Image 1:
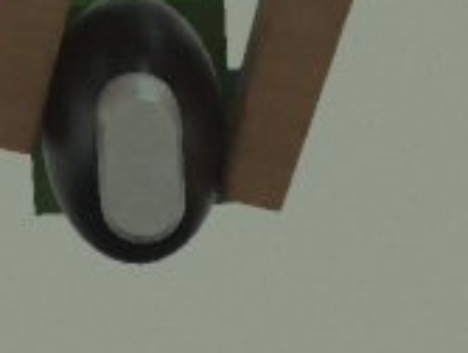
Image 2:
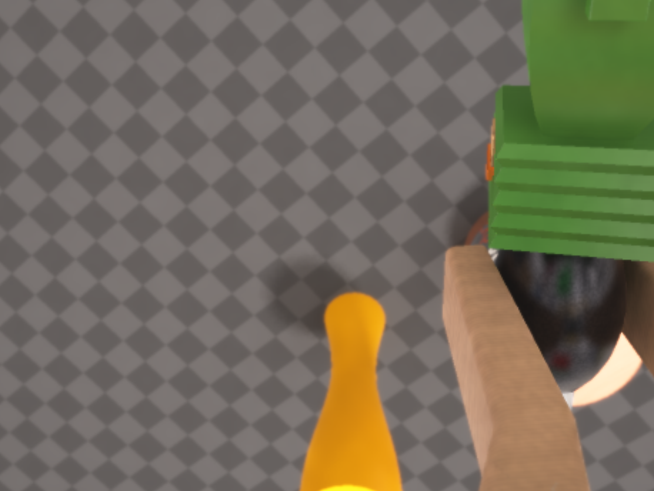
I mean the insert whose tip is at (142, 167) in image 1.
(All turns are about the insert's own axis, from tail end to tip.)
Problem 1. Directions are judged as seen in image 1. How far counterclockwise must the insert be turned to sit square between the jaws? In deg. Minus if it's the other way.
-17

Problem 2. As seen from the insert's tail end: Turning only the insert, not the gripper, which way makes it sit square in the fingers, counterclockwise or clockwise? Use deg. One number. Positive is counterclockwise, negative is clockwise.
17

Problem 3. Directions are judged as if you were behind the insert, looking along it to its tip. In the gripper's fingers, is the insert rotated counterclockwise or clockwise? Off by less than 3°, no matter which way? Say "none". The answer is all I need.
Clockwise

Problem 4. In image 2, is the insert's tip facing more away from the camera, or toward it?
Away
